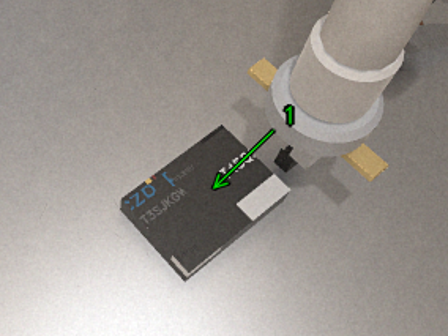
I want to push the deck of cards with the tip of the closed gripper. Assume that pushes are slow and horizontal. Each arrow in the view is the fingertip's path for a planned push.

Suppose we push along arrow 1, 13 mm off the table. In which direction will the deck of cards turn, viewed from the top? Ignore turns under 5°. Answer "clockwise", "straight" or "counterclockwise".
straight
